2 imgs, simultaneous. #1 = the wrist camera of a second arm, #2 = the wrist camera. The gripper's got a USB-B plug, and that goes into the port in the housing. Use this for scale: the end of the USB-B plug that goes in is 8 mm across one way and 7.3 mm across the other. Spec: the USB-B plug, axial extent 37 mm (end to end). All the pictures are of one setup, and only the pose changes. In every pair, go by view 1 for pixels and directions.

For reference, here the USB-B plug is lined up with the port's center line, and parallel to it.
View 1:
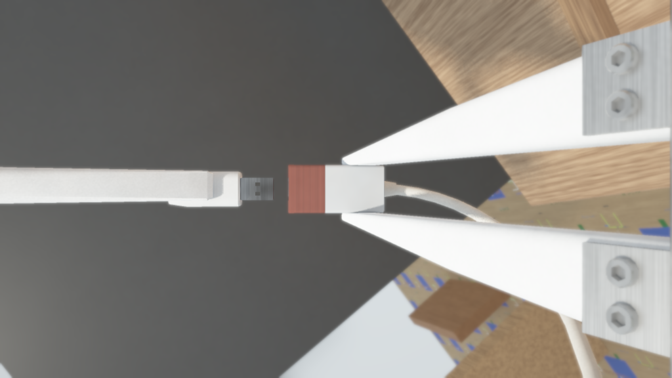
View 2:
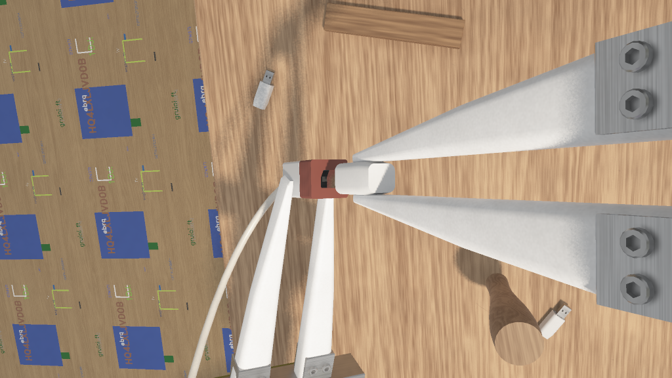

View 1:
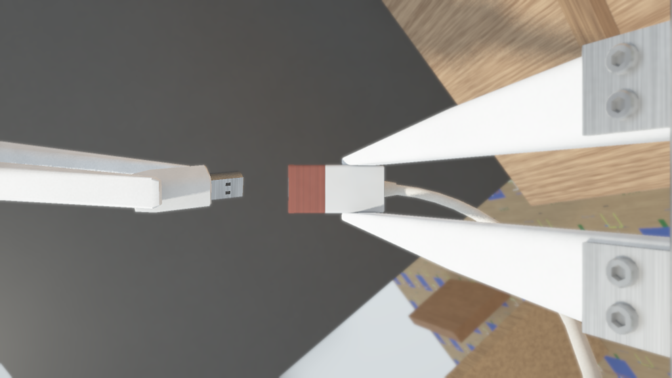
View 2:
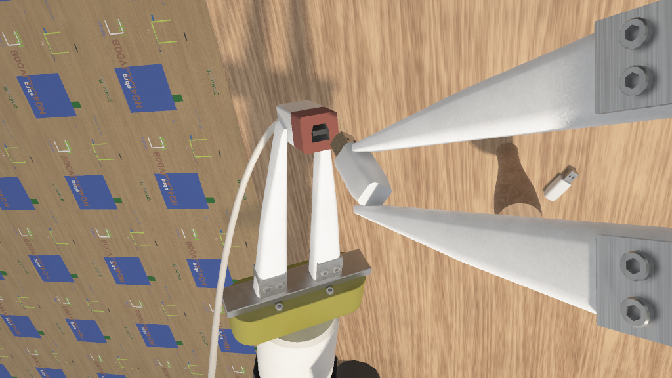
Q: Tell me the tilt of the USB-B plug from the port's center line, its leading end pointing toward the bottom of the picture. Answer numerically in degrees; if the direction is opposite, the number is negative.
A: -5.9
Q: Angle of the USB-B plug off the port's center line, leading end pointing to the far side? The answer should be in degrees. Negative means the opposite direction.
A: 19.2
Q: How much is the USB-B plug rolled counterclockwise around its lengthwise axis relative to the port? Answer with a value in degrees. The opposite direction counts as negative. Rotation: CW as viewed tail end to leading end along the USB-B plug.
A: -31.2
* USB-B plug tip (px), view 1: (240, 181)

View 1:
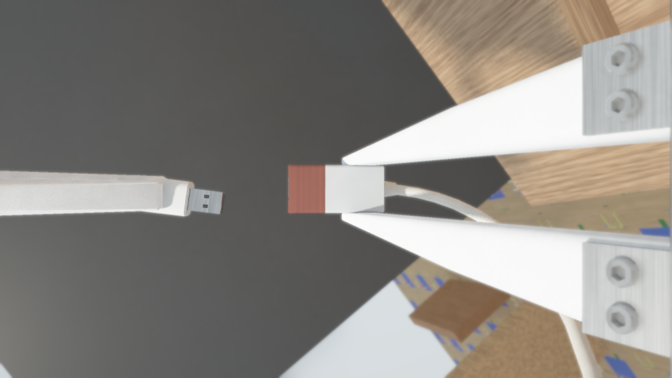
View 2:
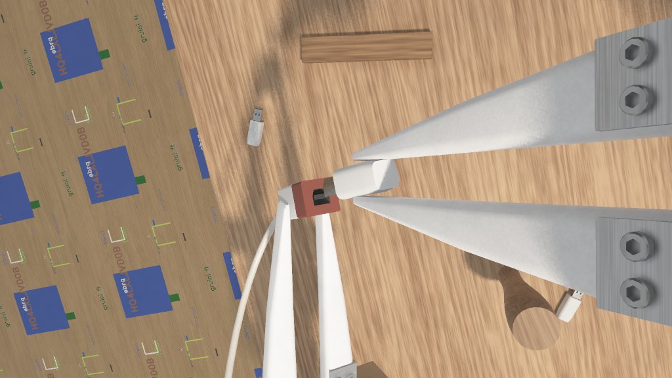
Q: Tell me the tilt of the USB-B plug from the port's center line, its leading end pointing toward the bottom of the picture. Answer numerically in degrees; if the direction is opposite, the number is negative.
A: 7.4
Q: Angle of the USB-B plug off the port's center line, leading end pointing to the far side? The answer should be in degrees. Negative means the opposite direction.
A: 0.6
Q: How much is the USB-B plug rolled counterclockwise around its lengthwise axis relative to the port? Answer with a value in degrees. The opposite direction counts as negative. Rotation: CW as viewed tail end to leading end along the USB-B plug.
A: 1.0
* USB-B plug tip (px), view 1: (222, 203)

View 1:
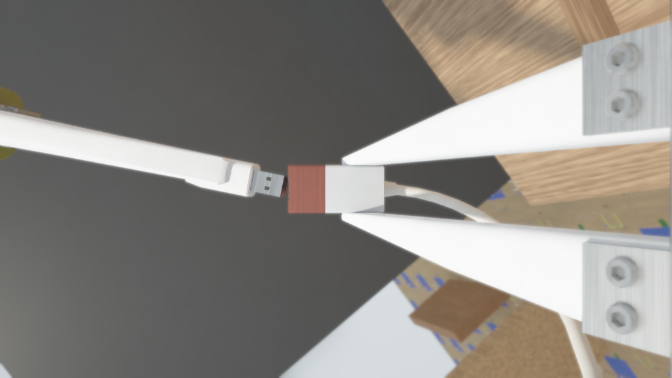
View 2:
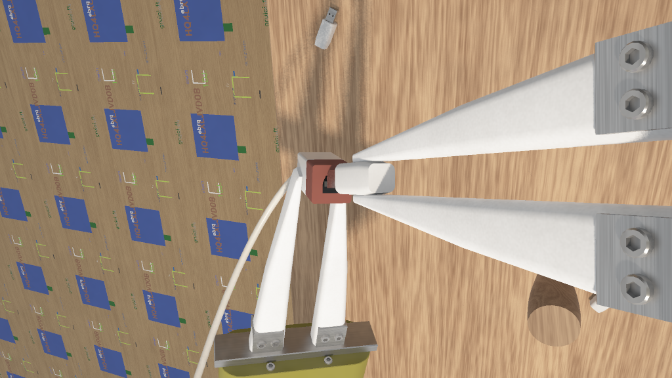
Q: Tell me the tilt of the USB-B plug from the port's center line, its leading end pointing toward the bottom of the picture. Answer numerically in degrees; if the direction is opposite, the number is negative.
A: 11.2
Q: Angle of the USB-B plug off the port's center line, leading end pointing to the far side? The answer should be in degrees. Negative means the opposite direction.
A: -12.2
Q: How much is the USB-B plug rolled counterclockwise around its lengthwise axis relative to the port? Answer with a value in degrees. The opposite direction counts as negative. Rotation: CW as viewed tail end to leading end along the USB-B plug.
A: -0.9
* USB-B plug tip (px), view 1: (284, 186)

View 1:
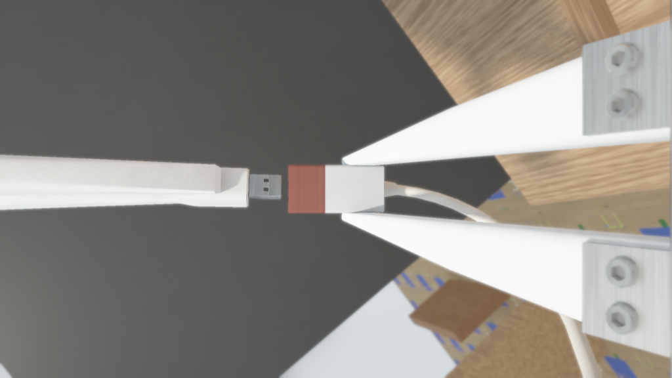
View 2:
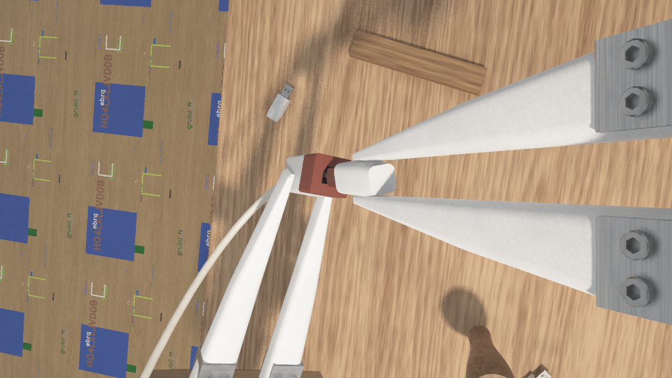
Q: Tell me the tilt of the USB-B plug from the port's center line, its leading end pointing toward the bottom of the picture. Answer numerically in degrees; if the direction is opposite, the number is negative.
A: 1.4
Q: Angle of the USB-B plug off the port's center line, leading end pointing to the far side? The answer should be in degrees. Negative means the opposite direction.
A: 2.5
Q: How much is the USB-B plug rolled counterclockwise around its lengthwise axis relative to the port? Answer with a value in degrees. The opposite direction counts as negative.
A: 20.0
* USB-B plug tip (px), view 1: (281, 188)

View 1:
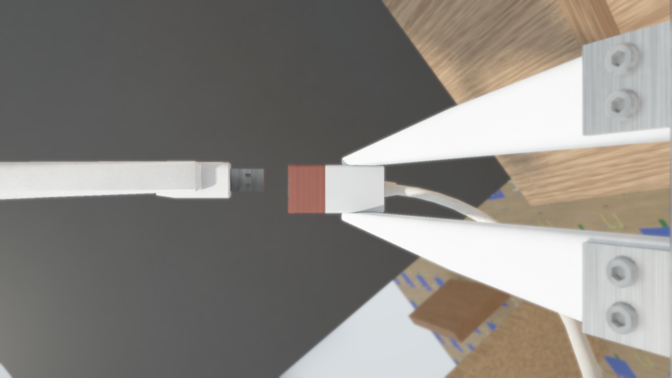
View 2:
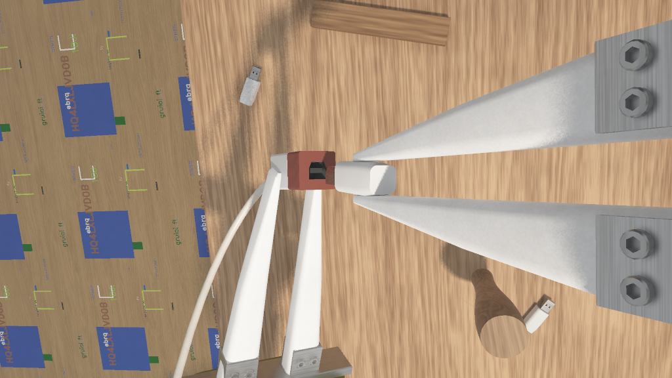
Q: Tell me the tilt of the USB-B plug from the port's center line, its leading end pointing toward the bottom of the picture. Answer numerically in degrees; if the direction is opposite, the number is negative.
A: 0.2
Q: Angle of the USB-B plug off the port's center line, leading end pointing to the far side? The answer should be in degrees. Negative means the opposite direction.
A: 3.8
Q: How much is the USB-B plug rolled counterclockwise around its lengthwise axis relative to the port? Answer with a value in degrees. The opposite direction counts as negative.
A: 0.0
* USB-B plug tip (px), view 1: (264, 180)
